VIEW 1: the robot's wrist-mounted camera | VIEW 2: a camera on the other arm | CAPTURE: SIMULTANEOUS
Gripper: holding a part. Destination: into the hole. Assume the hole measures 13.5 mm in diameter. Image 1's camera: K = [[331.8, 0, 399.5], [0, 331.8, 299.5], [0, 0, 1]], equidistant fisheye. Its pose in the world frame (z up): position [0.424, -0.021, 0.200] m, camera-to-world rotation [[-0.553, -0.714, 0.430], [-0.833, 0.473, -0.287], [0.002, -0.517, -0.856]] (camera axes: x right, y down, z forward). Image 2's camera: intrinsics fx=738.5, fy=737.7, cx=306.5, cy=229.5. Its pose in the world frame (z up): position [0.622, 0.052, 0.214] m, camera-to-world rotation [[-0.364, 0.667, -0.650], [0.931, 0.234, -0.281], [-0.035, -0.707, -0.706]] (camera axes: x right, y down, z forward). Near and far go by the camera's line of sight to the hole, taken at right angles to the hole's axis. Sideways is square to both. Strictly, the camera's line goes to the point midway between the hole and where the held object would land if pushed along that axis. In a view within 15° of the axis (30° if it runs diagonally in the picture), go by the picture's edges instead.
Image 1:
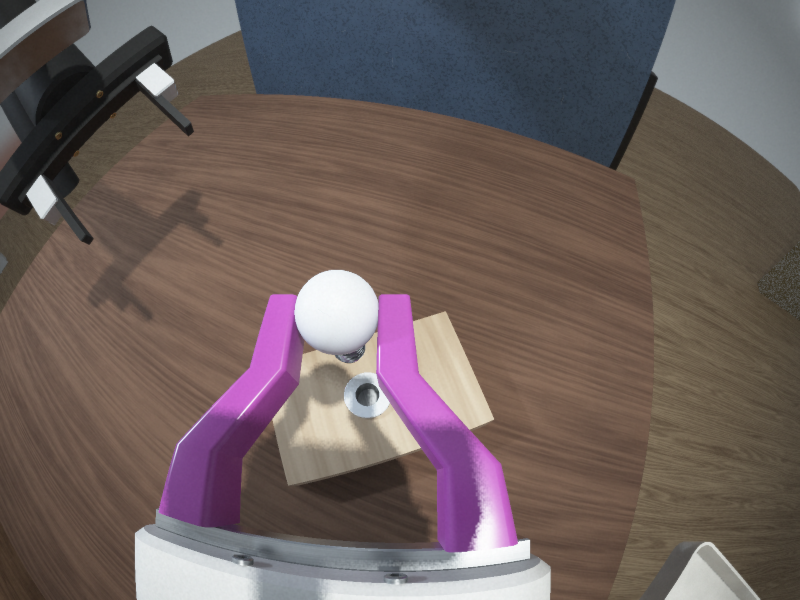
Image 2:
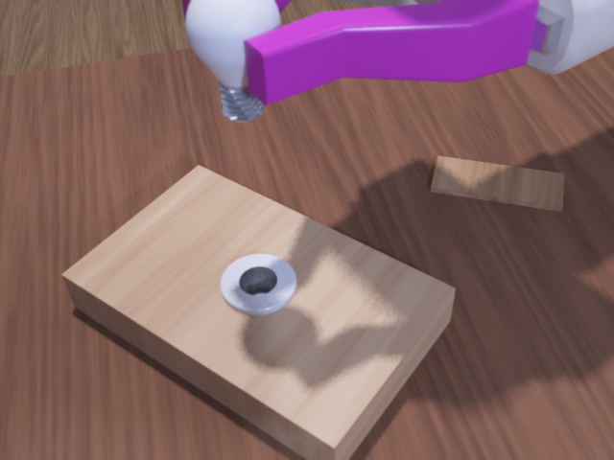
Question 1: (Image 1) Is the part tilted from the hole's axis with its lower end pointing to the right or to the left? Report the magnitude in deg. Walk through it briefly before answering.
Lower end at (349, 348)
30 mm back along its center line: (335, 306)
If it were straight, that would be at (335, 306)
The difference has a component of 0.3 px to the left
At about 3.61 px/mm, that's 0.3 / 3.61 = 0.1 mm
Its tail end leans asin(0.1 / 30) = 0° that way
=> 0°
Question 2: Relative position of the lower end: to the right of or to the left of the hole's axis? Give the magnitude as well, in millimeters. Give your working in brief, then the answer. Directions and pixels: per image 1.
Lower end at (349, 348), hole at (367, 394)
Gap along the axis ≈ 71.1 mm
Pushed straight in, it lands at (367, 398)
Its miss has a component of 1.3 px to the left
Scale that way ≈ 1.8 px/mm
Offset = 1.3 / 1.8 = 0.7 mm
=> Left, 0.7 mm
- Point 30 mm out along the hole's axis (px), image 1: (361, 378)
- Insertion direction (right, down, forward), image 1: [0.00, 0.52, 0.86]
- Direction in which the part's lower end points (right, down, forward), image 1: [0.00, 0.51, 0.86]
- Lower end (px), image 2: (243, 110)
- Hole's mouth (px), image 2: (258, 280)
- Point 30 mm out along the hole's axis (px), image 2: (250, 218)
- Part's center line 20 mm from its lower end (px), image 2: (236, 48)
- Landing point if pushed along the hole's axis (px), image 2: (262, 278)
